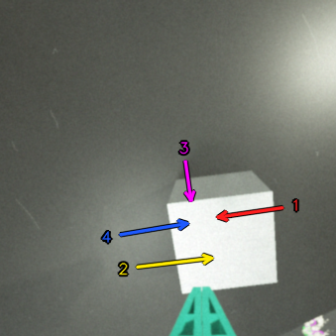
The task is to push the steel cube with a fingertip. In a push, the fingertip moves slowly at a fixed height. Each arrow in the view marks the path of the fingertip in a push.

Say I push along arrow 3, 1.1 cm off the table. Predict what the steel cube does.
It slides, and turns counterclockwise by about 10° (seen from above).
